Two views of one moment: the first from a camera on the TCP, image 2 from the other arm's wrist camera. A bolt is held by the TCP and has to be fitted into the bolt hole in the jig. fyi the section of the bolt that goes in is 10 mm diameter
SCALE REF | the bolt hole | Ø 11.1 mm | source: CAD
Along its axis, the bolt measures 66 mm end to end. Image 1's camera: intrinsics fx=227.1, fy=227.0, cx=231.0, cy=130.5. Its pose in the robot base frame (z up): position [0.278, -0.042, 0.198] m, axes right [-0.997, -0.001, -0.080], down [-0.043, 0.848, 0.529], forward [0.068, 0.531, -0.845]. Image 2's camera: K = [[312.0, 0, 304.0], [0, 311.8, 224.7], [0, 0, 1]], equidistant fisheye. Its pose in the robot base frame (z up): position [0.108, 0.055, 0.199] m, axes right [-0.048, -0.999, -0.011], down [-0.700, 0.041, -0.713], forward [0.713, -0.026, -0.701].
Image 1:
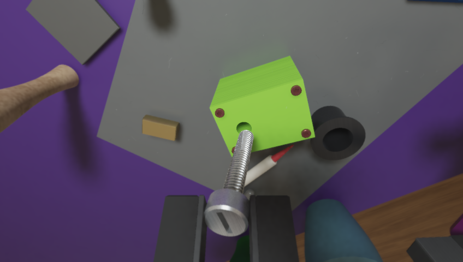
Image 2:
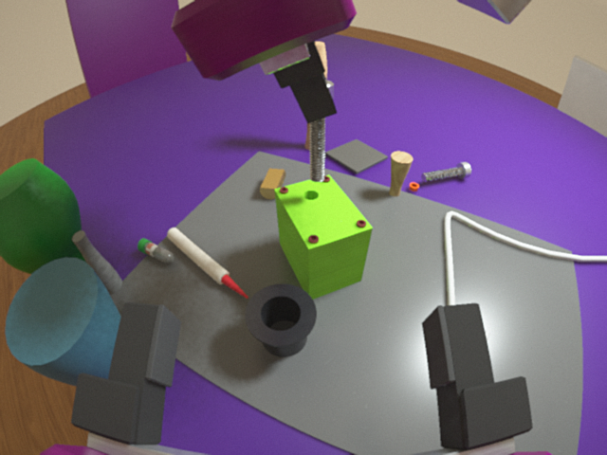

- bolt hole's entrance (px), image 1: [244, 128]
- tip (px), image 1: [246, 135]
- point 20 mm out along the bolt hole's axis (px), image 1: [242, 144]
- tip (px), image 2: [317, 179]
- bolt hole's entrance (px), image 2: [311, 195]
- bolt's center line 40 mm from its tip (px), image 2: [317, 123]
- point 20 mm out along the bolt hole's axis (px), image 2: [311, 172]
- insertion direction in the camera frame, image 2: [0.01, 0.71, 0.70]
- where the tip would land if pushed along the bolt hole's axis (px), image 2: [316, 196]
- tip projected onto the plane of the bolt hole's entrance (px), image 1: [247, 124]
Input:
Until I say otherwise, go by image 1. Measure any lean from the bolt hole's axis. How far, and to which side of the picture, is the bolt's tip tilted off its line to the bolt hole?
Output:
6° to the right
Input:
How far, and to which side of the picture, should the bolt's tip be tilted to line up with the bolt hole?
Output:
6° to the left
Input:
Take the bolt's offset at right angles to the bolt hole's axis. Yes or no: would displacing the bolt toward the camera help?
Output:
No
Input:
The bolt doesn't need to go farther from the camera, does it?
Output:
Yes, it does.
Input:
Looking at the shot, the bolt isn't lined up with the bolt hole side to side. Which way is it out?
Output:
Right
